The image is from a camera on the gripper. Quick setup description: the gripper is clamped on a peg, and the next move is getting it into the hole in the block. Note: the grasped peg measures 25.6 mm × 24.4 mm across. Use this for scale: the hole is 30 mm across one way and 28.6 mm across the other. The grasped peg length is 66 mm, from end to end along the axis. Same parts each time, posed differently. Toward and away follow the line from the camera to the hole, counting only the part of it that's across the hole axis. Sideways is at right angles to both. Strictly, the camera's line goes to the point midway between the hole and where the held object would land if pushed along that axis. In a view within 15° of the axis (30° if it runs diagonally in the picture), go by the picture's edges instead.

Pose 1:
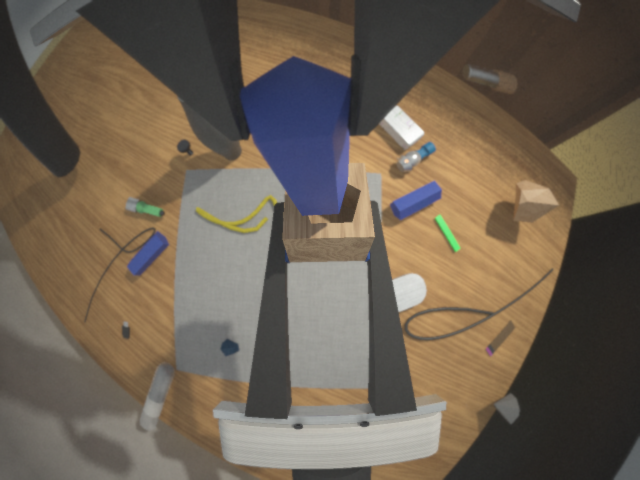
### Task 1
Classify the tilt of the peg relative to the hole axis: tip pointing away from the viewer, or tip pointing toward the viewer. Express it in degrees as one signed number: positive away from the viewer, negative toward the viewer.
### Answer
17.5
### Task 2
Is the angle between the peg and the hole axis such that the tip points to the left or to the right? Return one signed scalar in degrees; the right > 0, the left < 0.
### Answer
4.2
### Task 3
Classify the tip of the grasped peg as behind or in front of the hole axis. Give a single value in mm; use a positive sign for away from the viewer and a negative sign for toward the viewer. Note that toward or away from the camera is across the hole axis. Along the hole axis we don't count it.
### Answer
-1.8
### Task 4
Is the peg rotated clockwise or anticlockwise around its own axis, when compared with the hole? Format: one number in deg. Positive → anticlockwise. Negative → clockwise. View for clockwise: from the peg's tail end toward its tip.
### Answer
0.0
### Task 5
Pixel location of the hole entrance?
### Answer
(330, 199)

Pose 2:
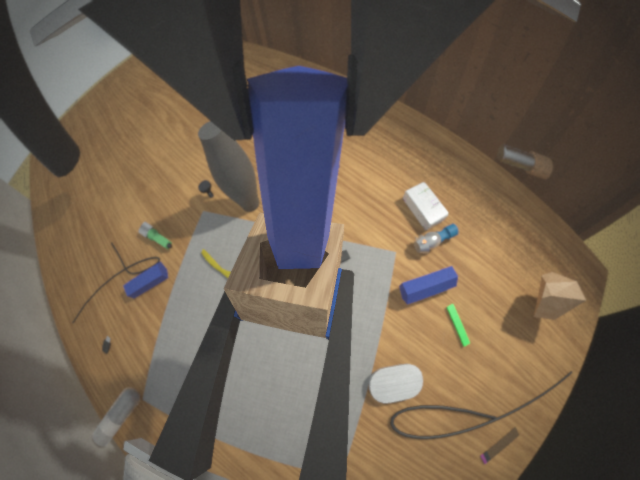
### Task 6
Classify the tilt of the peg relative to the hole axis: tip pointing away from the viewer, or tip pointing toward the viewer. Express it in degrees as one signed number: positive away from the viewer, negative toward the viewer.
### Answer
5.8
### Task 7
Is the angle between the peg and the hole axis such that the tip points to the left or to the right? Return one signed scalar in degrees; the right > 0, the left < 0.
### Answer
-2.3
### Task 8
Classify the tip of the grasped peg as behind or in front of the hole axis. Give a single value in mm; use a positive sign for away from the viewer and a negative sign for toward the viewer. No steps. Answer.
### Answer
3.1
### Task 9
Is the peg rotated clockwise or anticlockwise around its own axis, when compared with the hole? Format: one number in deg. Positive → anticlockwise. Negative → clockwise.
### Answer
15.5
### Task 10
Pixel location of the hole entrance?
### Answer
(290, 257)

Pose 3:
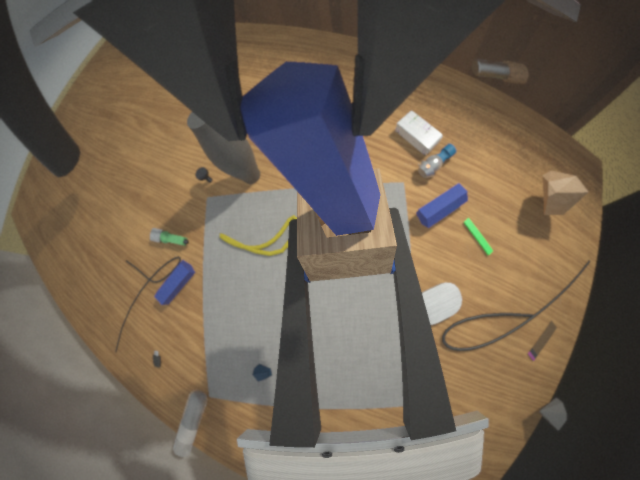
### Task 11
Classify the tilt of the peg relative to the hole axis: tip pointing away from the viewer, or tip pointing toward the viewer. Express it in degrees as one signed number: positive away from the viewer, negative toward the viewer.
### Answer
10.4
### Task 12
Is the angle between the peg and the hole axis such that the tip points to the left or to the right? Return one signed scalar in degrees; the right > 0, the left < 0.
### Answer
10.7
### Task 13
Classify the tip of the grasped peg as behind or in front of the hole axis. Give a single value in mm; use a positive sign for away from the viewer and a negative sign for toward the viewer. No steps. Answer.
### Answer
-2.2
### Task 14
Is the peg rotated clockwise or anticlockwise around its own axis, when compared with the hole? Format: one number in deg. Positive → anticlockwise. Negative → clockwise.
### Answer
-1.9
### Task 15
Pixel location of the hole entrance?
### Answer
(345, 209)

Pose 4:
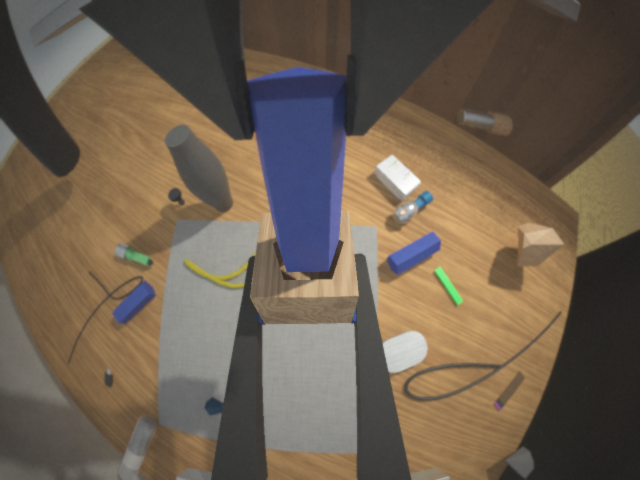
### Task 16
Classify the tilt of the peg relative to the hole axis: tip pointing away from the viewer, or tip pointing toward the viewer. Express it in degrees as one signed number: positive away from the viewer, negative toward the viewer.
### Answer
0.0
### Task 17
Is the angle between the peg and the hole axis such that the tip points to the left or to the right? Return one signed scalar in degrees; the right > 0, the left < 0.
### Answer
0.0
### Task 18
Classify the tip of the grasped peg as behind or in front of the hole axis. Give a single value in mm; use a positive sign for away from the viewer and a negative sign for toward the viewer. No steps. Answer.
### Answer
0.0
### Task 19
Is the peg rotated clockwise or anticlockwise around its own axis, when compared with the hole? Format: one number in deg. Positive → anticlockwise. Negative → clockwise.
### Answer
0.0
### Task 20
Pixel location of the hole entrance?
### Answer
(308, 252)

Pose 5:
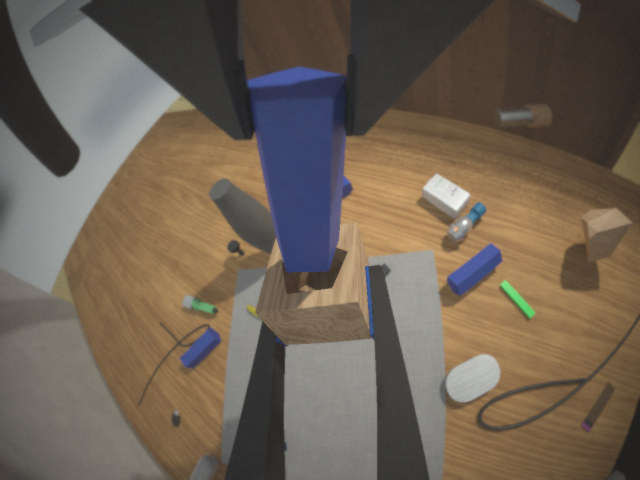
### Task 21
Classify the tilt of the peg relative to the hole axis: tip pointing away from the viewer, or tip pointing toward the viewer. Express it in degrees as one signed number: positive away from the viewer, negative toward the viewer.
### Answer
17.2
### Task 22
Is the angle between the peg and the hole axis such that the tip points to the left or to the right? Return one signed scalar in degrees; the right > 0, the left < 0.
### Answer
-12.4
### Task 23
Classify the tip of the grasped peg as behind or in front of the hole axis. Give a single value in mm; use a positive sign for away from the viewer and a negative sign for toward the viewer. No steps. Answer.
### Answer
2.9
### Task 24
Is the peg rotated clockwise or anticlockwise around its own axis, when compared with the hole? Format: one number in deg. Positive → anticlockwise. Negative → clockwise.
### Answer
4.2
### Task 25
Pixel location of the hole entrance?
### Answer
(312, 266)

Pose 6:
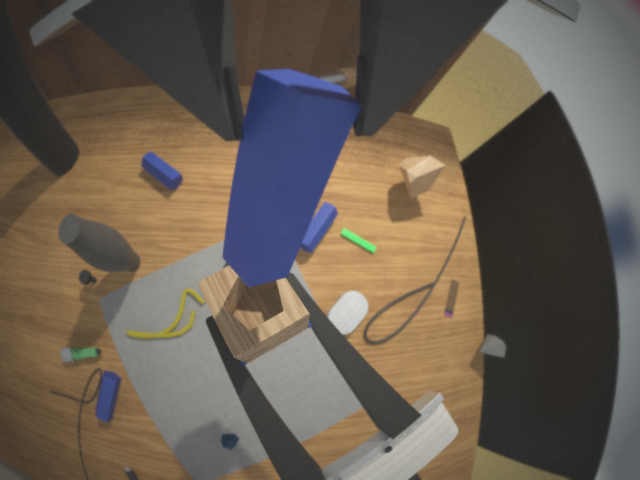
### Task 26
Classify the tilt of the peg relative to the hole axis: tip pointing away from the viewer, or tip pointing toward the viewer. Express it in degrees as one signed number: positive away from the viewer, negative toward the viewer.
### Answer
-4.9
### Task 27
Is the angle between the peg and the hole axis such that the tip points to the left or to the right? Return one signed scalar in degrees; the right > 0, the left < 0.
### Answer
-20.5
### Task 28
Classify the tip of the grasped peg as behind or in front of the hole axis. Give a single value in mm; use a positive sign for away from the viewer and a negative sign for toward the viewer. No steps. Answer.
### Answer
1.5
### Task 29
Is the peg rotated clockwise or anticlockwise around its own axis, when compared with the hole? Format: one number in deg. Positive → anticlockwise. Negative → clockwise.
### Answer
-5.2
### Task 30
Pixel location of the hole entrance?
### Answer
(253, 298)

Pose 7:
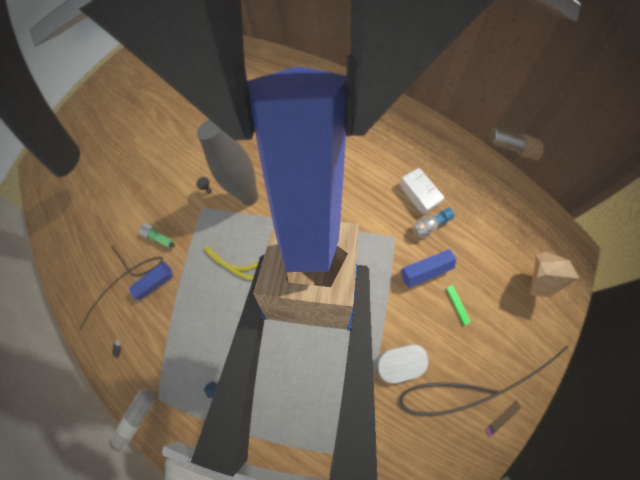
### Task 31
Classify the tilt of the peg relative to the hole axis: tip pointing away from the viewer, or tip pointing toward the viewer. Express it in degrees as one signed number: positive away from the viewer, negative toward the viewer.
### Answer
0.0
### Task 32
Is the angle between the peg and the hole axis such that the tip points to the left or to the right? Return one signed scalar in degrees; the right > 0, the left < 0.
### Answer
0.0
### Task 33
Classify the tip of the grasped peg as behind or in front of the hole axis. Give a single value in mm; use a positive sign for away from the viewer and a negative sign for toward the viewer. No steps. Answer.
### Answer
-1.7
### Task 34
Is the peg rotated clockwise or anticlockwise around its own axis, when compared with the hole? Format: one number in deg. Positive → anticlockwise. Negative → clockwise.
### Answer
8.7
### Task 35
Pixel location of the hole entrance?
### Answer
(313, 259)
